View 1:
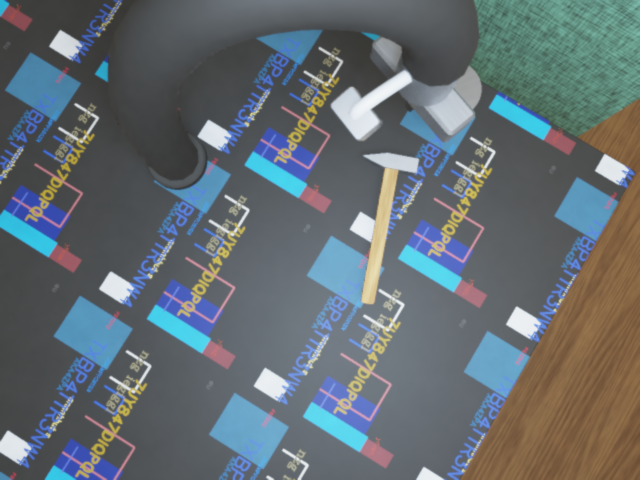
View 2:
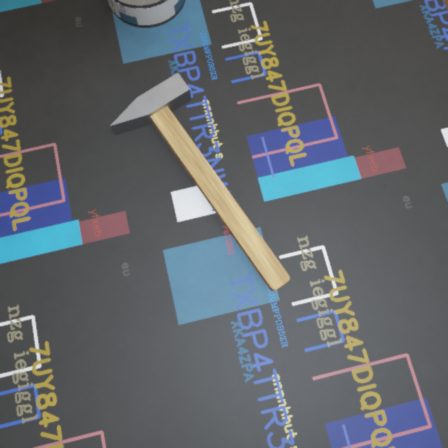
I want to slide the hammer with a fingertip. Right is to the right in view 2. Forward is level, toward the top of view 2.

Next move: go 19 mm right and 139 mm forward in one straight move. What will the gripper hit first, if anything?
Nothing
